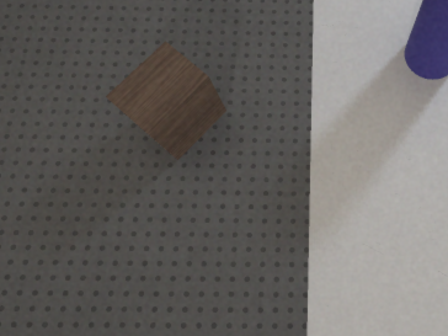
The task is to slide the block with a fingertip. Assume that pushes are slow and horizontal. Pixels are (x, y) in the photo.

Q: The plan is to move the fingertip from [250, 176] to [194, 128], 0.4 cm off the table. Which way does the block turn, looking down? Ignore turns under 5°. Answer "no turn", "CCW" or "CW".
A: no turn
